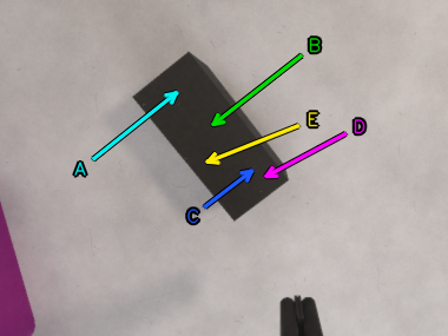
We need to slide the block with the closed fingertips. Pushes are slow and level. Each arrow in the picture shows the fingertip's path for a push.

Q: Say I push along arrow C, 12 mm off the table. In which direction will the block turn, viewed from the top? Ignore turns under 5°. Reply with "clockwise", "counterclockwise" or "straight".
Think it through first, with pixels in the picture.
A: The push goes from [205, 206] to [251, 171].
In the picture, it goes mostly right.
The center of mass is at [219, 136].
The push's line passes below the center of mass.
Pushing right, below the center of mass, turns it counterclockwise.
Answer: counterclockwise
